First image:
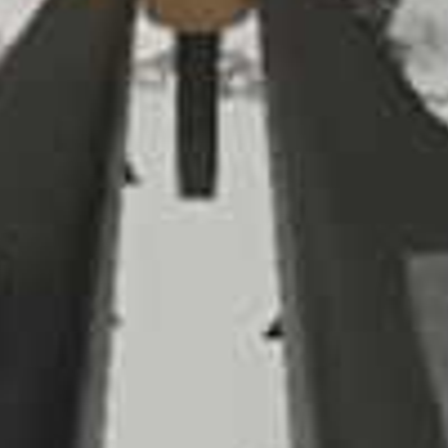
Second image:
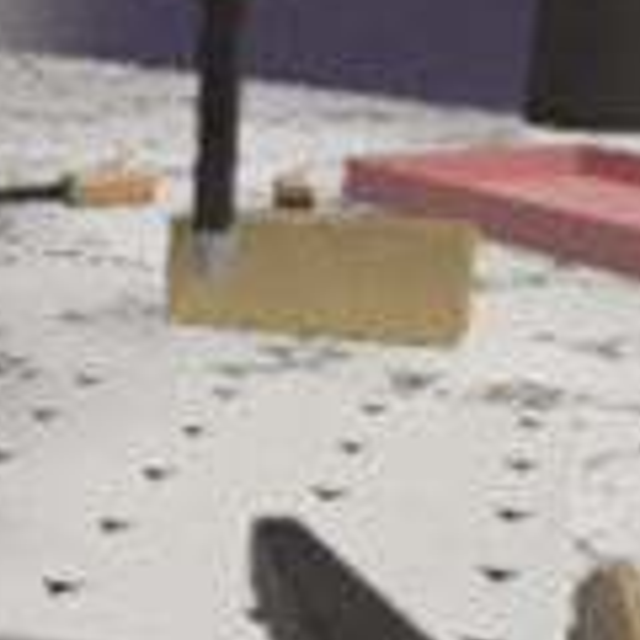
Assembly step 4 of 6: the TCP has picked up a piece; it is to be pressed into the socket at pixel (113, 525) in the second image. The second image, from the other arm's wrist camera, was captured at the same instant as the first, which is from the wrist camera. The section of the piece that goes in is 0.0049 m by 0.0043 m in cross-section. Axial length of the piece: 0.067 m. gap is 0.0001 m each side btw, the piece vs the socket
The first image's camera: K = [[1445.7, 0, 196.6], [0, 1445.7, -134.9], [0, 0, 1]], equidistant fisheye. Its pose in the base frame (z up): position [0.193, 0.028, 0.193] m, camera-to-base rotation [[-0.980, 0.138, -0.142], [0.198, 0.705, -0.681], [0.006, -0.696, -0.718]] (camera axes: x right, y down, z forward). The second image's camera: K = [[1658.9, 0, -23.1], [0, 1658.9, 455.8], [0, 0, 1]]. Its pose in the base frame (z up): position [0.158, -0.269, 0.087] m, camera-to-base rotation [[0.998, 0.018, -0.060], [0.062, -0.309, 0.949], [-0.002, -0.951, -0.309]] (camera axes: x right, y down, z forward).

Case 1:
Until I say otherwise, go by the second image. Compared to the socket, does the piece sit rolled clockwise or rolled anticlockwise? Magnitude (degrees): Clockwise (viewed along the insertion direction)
Can't tell exactly from this view: somewhere between 22° clockwise and 11° anticlockwise. I'd look again from closer, or from another side.

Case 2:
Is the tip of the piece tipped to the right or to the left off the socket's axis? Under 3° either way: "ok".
ok

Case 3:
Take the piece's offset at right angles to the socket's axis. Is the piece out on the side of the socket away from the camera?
No

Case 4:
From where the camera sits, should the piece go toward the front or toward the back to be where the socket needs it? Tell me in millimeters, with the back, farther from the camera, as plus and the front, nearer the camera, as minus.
+3.1 mm

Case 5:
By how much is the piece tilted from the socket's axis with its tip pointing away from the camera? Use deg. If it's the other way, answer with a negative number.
1

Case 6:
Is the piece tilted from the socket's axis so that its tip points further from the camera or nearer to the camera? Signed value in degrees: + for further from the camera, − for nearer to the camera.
1
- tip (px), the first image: (197, 192)
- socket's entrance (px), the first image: (282, 329)
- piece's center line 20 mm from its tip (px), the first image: (197, 95)
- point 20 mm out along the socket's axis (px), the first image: (290, 262)
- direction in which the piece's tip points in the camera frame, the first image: [0.00, 0.71, 0.71]
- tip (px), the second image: (211, 276)
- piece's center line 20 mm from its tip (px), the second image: (218, 116)
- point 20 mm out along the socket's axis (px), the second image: (116, 383)
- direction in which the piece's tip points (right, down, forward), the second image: [0.00, 0.95, 0.32]
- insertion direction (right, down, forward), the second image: [0.00, 0.95, 0.31]
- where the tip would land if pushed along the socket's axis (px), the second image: (200, 536)
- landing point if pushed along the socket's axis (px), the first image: (195, 321)

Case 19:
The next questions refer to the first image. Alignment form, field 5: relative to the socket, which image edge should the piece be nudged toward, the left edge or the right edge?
Right edge

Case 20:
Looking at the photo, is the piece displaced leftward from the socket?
Yes
